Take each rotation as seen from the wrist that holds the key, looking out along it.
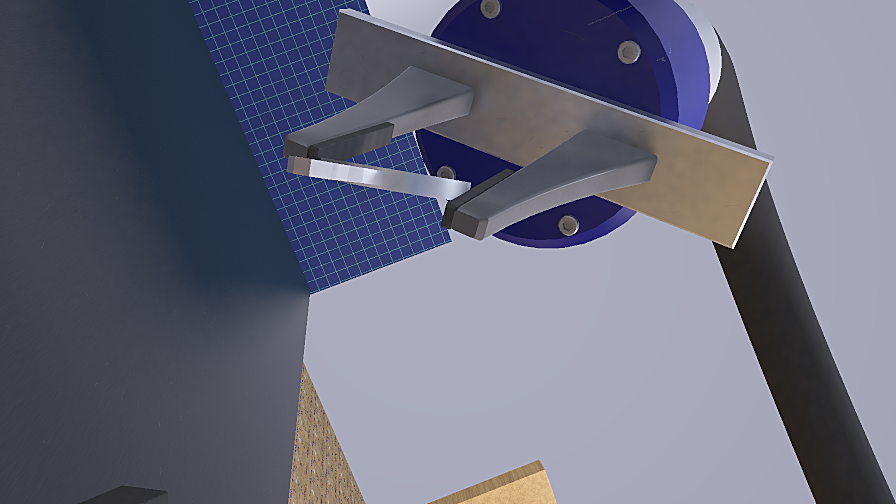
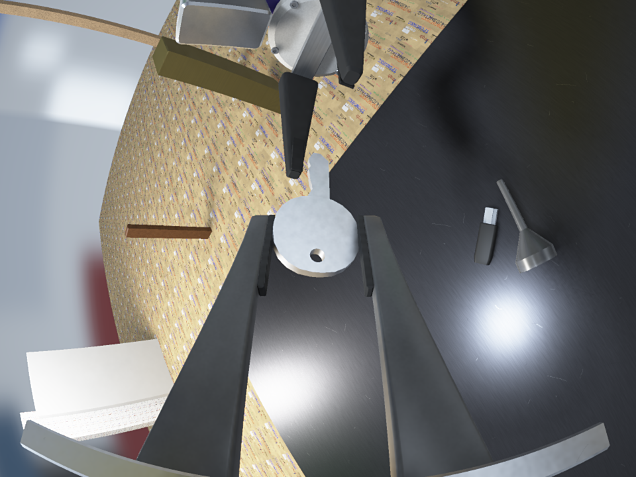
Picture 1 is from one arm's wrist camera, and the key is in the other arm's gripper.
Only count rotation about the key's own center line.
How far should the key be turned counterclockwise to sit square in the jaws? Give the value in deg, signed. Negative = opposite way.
12
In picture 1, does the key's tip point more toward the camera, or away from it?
Toward
